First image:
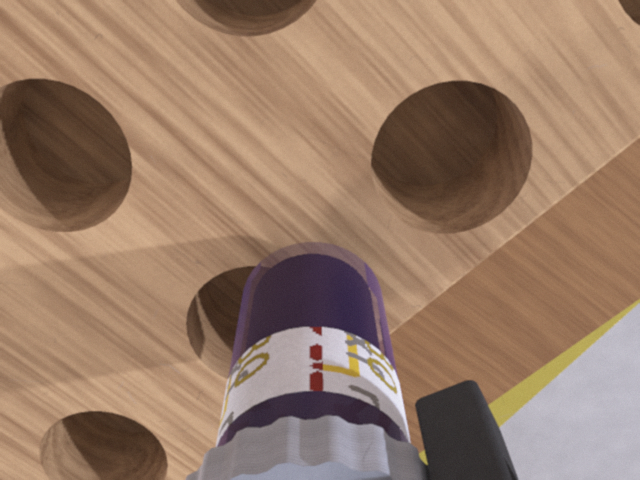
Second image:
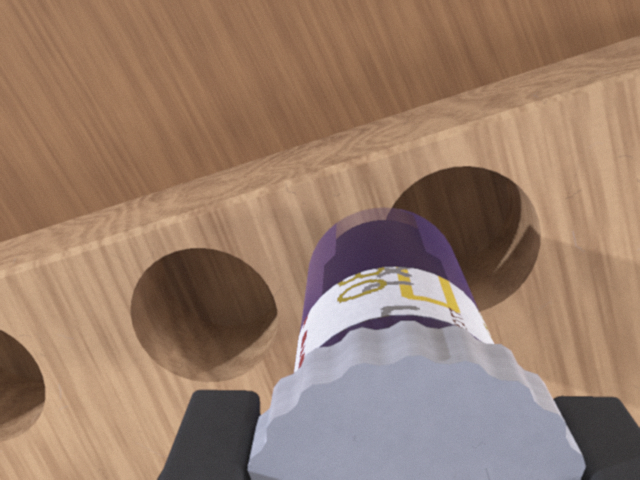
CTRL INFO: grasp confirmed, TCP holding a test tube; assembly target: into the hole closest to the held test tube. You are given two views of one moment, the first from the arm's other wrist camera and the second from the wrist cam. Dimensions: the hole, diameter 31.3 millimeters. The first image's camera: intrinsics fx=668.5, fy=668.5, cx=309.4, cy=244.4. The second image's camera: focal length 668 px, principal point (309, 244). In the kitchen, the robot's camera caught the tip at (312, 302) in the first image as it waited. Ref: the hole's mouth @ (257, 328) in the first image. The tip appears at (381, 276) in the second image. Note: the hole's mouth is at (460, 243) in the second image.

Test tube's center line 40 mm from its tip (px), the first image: (313, 441)
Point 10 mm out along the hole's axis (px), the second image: (469, 261)
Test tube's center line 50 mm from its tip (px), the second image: (403, 434)
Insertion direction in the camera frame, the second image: [0.05, -0.34, 0.94]
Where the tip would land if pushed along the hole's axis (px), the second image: (380, 263)
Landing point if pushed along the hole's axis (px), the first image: (312, 284)
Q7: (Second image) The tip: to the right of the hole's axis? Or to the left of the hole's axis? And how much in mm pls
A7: Left, 16.3 mm
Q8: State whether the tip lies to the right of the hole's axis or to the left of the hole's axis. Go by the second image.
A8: Left
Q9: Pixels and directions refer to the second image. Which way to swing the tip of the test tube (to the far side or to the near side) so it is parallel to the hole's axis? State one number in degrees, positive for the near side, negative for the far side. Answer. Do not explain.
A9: 0
